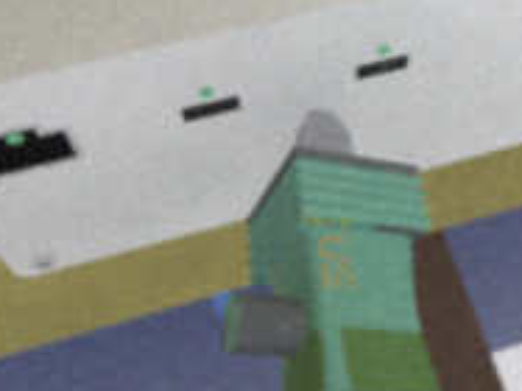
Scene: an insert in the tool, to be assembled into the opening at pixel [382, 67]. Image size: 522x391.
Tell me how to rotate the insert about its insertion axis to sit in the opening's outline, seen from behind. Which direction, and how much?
Counterclockwise, 27 degrees
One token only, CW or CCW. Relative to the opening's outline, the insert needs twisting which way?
CCW
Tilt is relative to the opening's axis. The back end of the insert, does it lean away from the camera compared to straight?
No
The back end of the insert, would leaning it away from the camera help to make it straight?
Yes
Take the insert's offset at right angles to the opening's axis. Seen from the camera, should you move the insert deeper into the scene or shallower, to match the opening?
Shallower
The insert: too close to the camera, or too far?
Too far
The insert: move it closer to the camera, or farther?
Closer
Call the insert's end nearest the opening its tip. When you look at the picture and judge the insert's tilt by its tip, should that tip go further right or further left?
The tip should go further left.
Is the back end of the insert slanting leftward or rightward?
It slants leftward.
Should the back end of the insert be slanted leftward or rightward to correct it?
It should be slanted rightward.
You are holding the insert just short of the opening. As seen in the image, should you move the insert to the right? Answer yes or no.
Yes
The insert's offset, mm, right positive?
-11 mm
